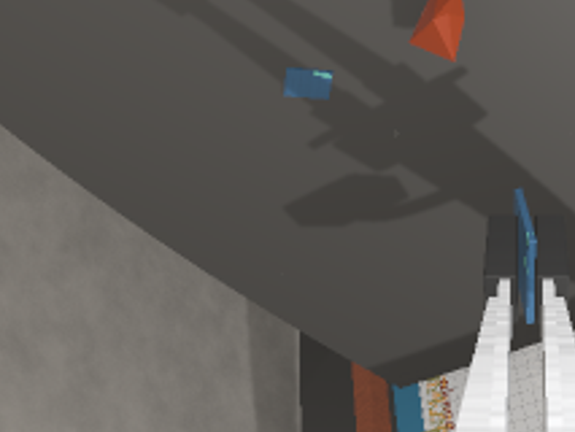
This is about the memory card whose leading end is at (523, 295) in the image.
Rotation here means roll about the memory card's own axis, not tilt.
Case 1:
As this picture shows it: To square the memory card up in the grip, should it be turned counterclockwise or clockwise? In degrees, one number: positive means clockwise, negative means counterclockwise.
9
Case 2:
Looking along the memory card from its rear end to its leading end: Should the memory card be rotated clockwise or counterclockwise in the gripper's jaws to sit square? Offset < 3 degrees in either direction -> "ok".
Clockwise
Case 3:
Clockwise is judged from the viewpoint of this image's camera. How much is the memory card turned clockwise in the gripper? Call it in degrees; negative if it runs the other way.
-9
